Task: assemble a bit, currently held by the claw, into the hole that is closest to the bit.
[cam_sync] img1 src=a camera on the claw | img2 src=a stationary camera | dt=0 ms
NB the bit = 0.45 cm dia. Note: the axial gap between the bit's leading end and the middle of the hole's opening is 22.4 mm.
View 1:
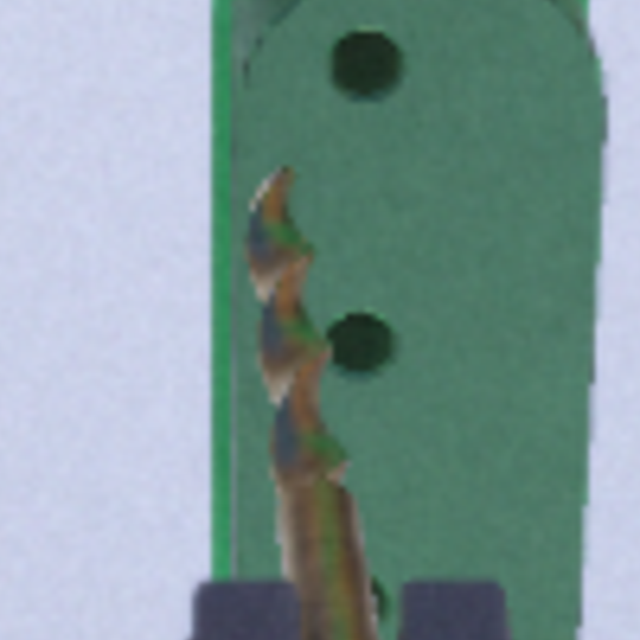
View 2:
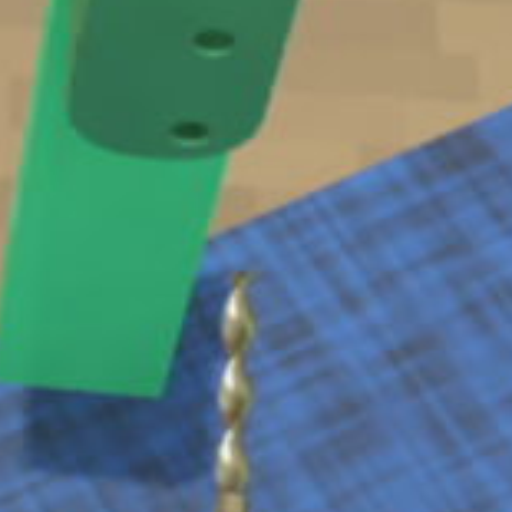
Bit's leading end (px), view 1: [273, 192]
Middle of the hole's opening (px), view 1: [365, 64]
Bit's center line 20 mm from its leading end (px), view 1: [296, 356]
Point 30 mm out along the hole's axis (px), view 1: [392, 251]
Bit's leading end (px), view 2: [241, 276]
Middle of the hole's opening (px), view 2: [190, 133]
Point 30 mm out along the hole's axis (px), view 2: [187, 317]
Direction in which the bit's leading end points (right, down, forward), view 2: [0.17, -0.78, 0.60]
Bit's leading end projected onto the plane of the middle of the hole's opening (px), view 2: [241, 140]
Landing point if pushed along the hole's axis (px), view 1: [266, 59]
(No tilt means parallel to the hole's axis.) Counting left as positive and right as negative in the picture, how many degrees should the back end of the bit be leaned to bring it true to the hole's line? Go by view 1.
2°
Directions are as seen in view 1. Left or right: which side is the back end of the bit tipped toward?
Right
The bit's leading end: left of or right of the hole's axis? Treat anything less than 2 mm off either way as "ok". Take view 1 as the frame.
Left
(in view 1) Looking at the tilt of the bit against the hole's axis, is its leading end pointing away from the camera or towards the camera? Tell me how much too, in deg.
4° towards
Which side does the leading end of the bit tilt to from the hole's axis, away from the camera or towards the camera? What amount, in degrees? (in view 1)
4° towards
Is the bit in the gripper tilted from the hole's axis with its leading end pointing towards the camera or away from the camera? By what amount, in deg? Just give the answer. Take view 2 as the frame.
4° away
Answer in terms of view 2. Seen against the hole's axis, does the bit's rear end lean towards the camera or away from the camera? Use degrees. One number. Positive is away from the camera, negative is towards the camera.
-4
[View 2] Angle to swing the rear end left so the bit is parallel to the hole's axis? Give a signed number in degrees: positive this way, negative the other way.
-2
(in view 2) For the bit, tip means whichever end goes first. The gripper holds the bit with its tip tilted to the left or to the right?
The tip is tilted to the right.
